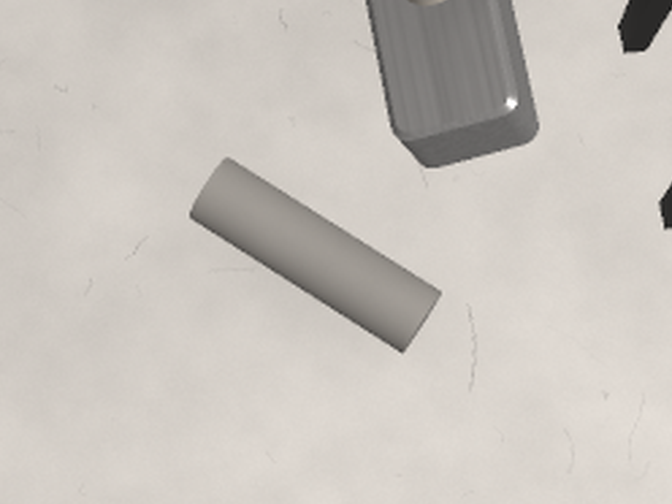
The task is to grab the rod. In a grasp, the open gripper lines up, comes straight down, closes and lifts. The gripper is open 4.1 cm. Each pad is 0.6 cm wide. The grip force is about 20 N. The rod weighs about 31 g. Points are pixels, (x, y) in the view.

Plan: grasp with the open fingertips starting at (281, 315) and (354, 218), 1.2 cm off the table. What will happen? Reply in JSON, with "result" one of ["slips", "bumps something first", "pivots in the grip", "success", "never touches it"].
{"result": "success"}
